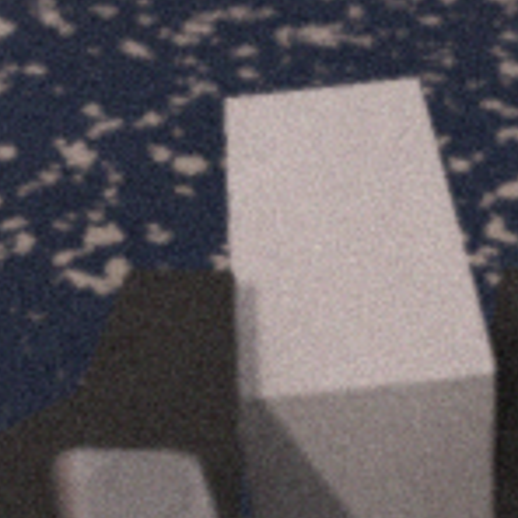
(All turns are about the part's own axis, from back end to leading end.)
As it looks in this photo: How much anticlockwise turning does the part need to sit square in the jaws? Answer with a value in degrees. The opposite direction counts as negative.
-7
